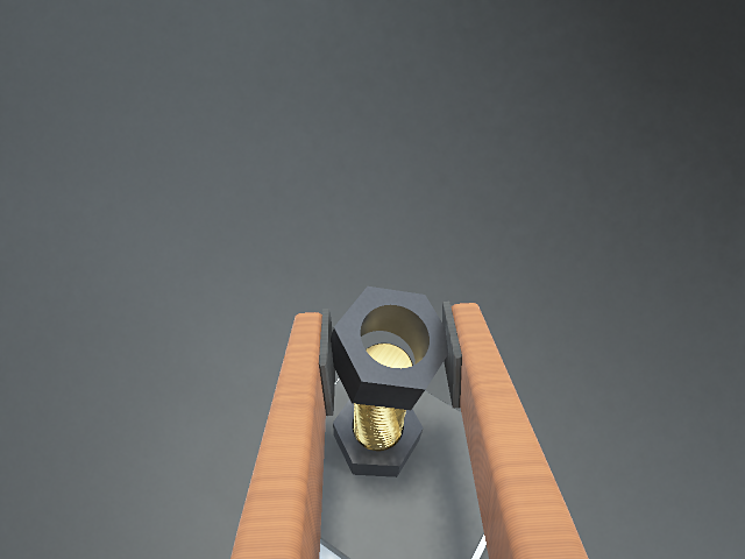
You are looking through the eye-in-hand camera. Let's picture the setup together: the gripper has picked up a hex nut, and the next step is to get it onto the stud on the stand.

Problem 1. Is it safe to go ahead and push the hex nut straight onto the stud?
No. Swing the hex nut's tail end 9° to the left, pivoting on its leading end. Shift the hex nut 0.6 mm to the right. Then slide it straight on.
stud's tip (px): (384, 368)
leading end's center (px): (383, 359)
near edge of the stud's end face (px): (381, 394)
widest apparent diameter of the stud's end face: 55 px
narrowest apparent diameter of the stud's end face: 50 px
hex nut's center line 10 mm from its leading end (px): (391, 342)
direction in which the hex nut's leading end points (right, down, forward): [-0.20, 0.54, 0.82]
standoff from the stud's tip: 4.3 mm
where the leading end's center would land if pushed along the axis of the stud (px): (382, 366)
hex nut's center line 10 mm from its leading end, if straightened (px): (385, 342)
